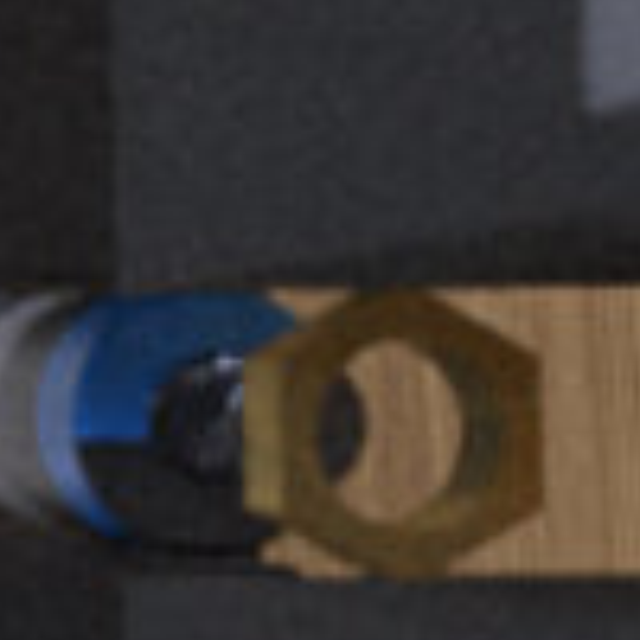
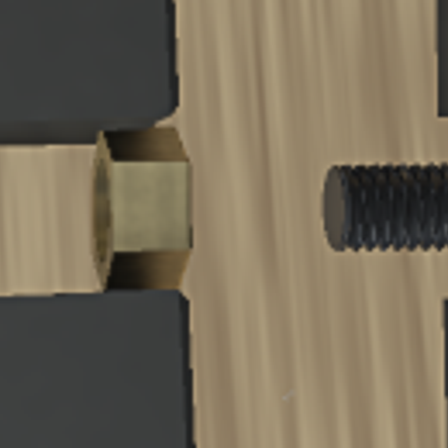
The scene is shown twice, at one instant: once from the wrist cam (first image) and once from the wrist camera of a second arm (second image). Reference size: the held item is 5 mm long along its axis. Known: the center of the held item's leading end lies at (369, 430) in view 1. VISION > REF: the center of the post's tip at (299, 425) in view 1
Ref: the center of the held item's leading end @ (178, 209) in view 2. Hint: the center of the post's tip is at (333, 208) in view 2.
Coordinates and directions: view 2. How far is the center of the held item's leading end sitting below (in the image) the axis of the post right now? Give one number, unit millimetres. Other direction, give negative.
0.0
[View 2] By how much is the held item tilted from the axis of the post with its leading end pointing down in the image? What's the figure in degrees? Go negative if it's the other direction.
0
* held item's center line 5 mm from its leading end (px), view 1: (410, 434)
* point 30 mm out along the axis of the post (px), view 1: (558, 441)
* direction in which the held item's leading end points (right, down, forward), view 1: [-0.05, 0.03, 1.00]
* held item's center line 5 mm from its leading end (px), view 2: (103, 210)
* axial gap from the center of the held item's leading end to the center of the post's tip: 10.5 mm
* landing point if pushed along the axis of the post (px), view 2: (334, 207)
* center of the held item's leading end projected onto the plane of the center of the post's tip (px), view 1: (292, 425)
